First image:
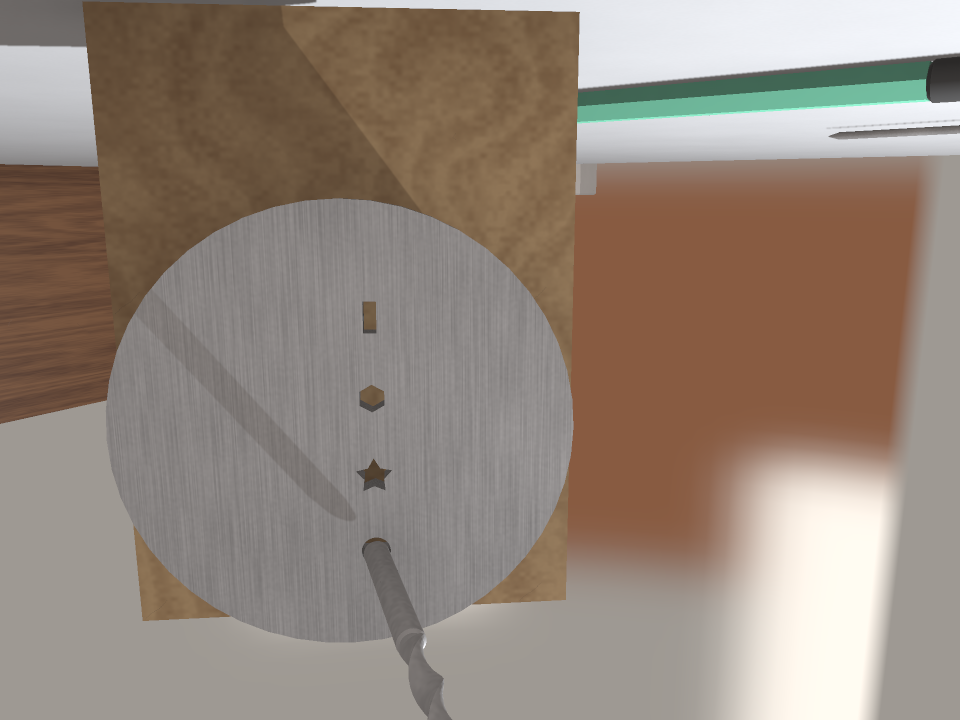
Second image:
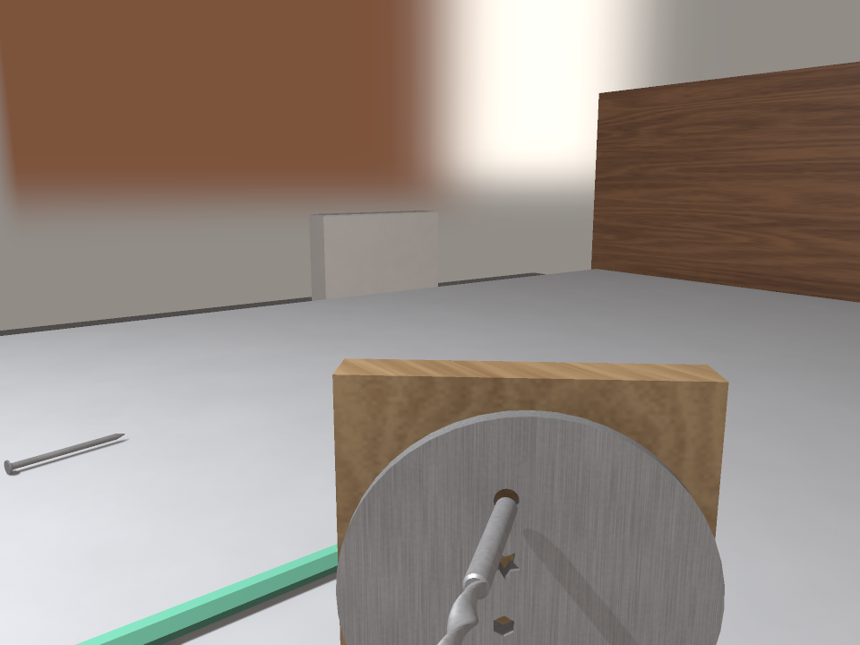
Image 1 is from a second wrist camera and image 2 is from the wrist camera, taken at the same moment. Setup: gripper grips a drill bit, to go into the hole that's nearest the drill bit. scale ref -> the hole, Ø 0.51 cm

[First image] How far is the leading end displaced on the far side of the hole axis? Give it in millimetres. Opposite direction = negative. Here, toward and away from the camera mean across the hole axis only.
-0.6
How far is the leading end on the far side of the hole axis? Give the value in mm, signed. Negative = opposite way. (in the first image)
-0.6
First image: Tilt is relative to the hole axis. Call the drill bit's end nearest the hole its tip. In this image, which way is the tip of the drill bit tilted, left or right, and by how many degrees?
Left, 11 degrees
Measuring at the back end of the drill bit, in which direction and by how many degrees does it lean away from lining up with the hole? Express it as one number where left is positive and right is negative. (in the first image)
-11°
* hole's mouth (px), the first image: [376, 550]
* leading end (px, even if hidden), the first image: [375, 551]
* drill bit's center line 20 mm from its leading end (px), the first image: [398, 609]
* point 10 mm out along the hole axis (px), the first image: [374, 577]
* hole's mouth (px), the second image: [506, 500]
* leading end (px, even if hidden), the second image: [506, 506]
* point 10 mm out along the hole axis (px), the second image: [508, 525]
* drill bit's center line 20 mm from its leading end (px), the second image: [487, 557]
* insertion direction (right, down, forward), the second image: [0.07, -0.20, 0.98]
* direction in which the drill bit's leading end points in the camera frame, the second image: [0.27, -0.18, 0.95]
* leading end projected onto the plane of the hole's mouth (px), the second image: [506, 503]
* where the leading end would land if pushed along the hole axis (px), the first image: [376, 547]
